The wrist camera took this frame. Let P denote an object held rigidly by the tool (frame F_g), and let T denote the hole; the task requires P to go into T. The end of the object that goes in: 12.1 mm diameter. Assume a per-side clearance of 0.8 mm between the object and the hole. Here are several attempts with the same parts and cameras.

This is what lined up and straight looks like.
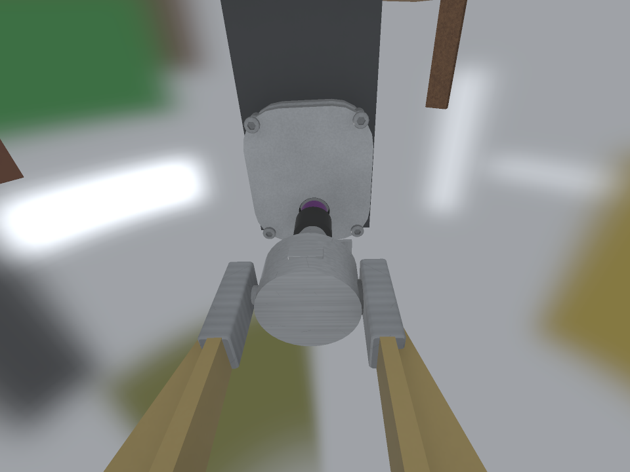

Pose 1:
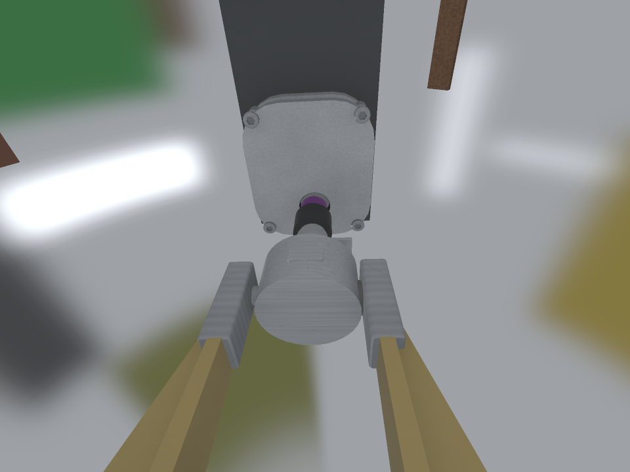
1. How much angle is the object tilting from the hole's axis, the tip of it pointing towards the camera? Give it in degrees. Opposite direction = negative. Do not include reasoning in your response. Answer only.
0
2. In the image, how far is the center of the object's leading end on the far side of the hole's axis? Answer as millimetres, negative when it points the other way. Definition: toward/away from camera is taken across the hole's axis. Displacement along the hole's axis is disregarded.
0.0
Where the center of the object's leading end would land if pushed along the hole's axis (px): [314, 206]
